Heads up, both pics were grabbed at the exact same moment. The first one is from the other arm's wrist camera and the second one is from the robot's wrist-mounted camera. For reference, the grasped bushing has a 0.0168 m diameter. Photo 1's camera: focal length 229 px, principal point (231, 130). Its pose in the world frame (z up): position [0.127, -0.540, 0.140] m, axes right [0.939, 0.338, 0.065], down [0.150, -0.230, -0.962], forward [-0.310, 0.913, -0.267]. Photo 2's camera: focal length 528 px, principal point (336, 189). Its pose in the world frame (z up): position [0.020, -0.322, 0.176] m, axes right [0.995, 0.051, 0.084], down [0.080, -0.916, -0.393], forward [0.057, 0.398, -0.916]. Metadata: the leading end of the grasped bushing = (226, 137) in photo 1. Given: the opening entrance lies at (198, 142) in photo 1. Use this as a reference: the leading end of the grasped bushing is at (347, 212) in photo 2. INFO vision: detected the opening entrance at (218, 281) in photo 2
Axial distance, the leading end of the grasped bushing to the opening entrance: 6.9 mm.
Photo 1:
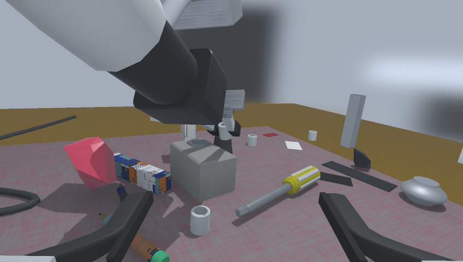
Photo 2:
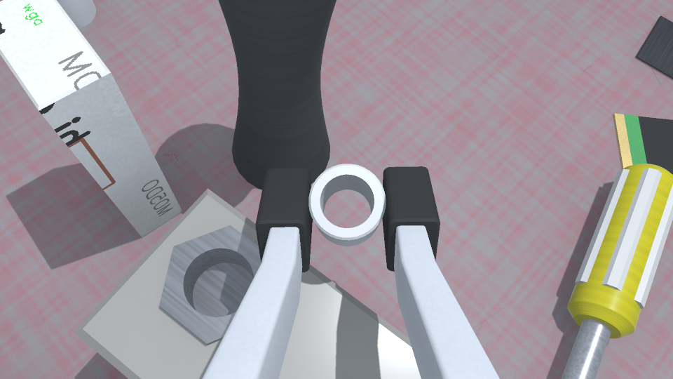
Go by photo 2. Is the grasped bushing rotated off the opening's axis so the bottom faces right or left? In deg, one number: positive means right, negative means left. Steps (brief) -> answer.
Bottom at (347, 212)
10 mm back along its center line: (347, 206)
If it were straight, that would be at (351, 197)
The difference has a component of 5.0 px left
At about 4.27 px/mm, that's 5.0 / 4.27 = 1.2 mm
Its rear end leans asin(1.2 / 10) = 7° that way, so its bottom points right
Final answer: 7

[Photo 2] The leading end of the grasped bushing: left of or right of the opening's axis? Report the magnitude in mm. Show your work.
Bottom at (347, 212), opening at (218, 281)
Gap along the axis ≈ 6.9 mm
Pushed straight in, it lands at (344, 221)
Its miss has a component of 127.0 px right
Scale that way ≈ 3.96 px/mm
Offset = 127.0 / 3.96 = 32.1 mm
Final answer: Right, 32.1 mm

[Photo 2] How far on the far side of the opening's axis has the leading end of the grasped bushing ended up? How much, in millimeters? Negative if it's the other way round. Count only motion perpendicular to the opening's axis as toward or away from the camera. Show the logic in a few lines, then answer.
Photo 2: bottom at (347, 212), opening at (218, 281)
Photo 1: bottom at (226, 137), opening at (198, 142)
Let g be the gap along the axis, d the offset away from photo 2's camera, and s the offset to the right in photo 2
s ≈ 32.1 mm
In photo 2 it looks 0.2 mm out along the axis: 0.26 g + 0.86 d - 0.44 s = 0.2
In photo 1 it looks 7.2 mm out along the axis: 0.95 g + 0.3 d - 0.11 s = 7.2
Solving: g = 6.7 mm, d = 14.6 mm
Final answer: 14.6

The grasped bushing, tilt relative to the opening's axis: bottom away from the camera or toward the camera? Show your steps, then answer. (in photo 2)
Bottom at (347, 212)
10 mm back along its center line: (347, 206)
If it were straight, that would be at (351, 197)
The difference has a component of 8.8 px toward the camera
At about 4.01 px/mm, that's 8.8 / 4.01 = 2.2 mm
Its rear end leans asin(2.2 / 10) = 13° that way, so its bottom points away from the camera
Final answer: Away

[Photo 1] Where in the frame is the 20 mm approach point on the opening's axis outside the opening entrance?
(199, 126)

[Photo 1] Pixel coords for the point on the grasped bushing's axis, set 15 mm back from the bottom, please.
(224, 126)

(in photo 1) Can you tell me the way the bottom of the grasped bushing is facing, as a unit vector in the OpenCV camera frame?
[0.10, 0.89, 0.44]

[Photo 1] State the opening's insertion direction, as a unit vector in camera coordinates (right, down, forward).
[-0.07, 0.96, 0.27]

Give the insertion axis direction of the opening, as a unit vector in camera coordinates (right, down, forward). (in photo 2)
[-0.08, 0.39, 0.92]

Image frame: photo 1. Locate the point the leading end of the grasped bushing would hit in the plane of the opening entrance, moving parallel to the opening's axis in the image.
(225, 142)

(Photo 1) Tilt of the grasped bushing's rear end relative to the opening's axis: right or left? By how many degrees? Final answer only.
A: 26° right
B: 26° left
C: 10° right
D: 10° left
D

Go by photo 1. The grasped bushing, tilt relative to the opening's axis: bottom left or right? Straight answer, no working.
Right
